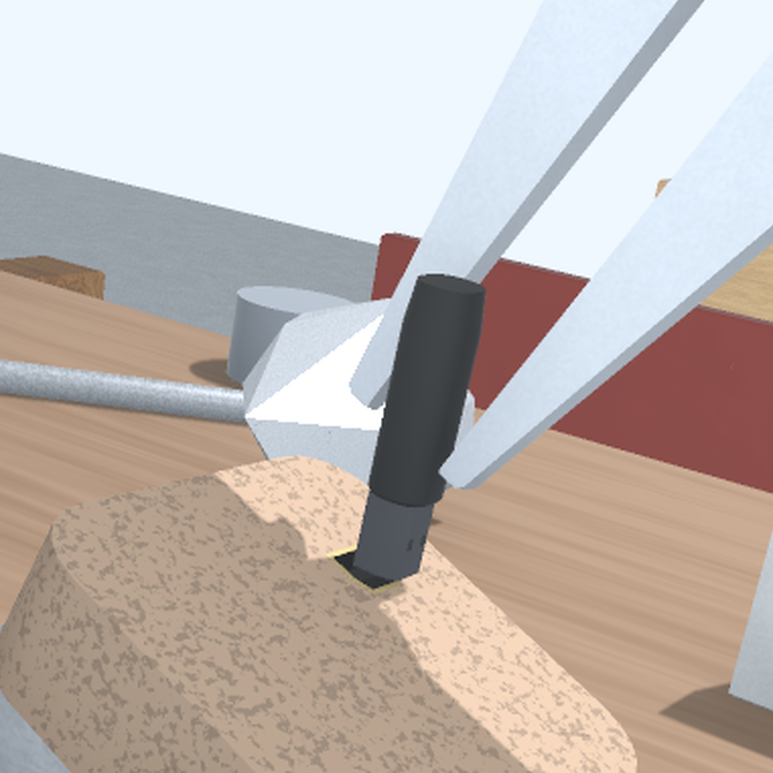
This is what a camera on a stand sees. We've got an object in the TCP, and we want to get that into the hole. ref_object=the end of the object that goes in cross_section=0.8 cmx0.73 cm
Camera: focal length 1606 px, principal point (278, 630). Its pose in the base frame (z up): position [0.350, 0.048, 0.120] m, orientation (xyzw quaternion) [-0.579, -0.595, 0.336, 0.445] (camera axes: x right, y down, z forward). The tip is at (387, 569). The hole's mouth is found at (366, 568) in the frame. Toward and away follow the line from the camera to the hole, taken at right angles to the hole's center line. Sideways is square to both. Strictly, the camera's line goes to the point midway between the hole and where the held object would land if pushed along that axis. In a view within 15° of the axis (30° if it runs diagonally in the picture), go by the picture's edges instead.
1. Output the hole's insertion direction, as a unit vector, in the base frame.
[-0.26, -0.29, -0.92]

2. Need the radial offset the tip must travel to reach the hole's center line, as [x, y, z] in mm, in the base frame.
[0.2, -2.8, 0.8]

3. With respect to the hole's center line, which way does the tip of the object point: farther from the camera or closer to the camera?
Closer

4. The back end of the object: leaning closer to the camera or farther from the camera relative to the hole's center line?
Farther

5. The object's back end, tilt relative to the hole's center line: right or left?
Left

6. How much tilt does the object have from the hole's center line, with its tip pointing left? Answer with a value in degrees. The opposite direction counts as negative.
-19

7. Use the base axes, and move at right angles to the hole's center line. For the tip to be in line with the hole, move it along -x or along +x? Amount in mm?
0.2 mm +x

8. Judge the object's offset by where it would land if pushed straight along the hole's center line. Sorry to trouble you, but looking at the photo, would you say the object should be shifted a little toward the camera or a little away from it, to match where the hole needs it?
toward

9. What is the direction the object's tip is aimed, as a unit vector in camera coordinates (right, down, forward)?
[-0.17, 0.89, 0.42]

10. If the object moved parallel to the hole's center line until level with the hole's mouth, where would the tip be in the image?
(383, 575)
